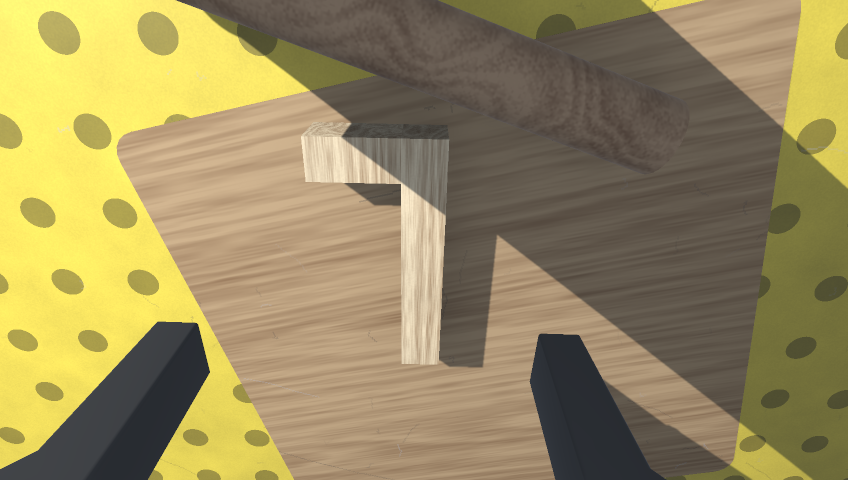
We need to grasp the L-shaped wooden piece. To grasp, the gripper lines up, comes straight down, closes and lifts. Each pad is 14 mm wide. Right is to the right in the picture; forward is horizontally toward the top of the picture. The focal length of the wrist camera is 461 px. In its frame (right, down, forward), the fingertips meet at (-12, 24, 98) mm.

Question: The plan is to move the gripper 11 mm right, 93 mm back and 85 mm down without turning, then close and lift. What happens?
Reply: The fingers miss it, and close on air.
